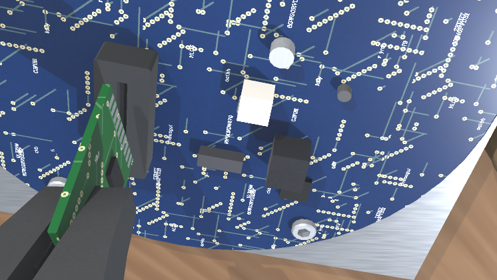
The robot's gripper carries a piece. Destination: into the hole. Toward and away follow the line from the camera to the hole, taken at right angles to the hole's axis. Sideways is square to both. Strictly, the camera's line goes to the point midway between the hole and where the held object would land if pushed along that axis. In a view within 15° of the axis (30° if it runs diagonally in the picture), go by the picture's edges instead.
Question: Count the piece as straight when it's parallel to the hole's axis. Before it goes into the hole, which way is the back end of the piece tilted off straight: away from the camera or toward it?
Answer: The back end is tilted 4° away from the camera.

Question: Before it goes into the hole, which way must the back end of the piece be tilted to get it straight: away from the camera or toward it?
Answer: The back end must be tilted 4° toward the camera.

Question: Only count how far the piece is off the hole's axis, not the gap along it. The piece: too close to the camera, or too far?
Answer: Too close

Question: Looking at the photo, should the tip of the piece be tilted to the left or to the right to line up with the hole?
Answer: To the right.

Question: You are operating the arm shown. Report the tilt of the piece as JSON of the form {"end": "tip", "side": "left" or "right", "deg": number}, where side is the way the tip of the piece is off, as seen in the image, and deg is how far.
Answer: {"end": "tip", "side": "left", "deg": 4}

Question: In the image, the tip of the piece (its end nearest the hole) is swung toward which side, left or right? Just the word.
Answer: left

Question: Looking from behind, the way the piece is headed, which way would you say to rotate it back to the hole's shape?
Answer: Clockwise.
